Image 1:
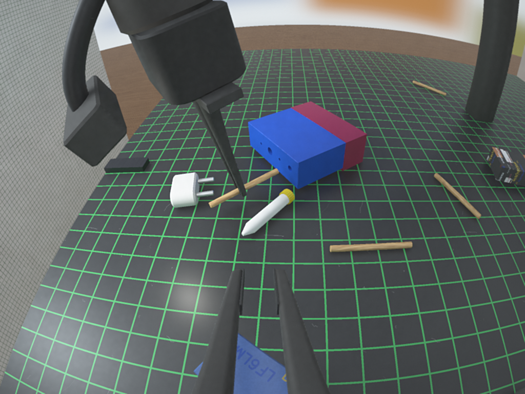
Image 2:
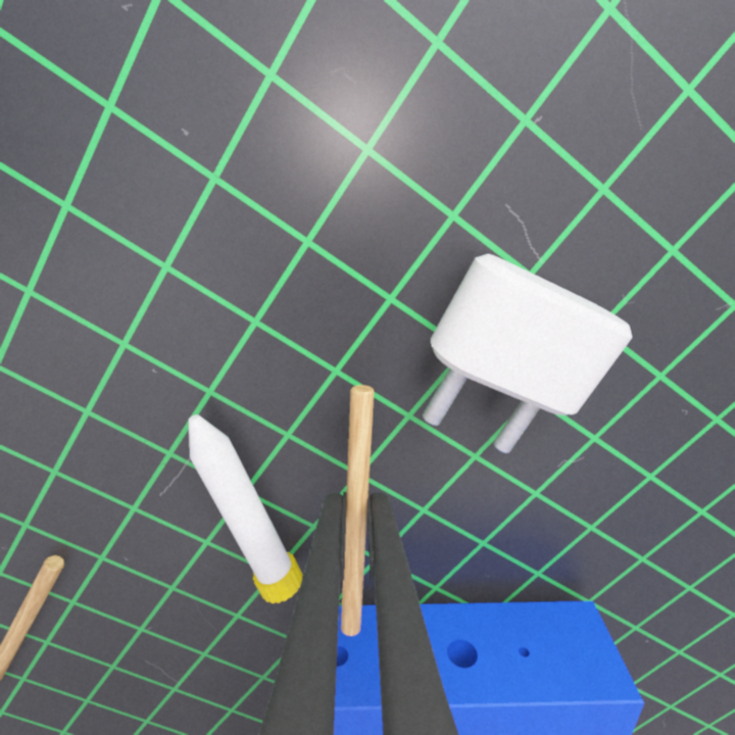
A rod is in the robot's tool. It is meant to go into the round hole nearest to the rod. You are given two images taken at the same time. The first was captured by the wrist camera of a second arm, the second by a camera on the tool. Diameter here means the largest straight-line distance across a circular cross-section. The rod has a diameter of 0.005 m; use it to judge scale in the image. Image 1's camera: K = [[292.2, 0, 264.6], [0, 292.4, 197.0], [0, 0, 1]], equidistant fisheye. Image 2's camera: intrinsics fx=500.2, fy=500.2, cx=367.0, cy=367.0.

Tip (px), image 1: (277, 170)
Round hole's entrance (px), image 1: (289, 168)
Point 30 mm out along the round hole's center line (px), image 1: (260, 181)
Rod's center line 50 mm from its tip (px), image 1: (227, 196)
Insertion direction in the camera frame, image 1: [0.85, -0.39, 0.34]
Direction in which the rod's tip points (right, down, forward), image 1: [0.86, -0.46, 0.21]
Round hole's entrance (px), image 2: (337, 656)
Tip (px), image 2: (350, 628)
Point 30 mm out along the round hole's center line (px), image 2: (334, 575)
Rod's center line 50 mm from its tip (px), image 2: (359, 455)
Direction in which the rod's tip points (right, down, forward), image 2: [-0.05, 0.95, 0.31]
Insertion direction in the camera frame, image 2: [0.00, 0.90, 0.44]
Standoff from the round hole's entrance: 10.6 mm
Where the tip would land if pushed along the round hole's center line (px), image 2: (351, 655)
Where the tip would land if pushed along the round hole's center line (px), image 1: (287, 166)

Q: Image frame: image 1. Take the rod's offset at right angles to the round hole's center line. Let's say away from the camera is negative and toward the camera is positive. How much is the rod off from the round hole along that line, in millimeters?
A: -2.6 mm

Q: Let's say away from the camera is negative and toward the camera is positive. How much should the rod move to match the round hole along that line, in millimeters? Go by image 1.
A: +2.6 mm

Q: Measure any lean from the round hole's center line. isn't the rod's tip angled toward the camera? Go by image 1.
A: yes

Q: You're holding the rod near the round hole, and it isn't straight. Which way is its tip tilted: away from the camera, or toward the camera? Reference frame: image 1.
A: toward

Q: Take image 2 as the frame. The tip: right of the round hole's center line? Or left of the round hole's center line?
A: Right

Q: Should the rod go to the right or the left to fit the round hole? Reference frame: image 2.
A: It should go to the left.
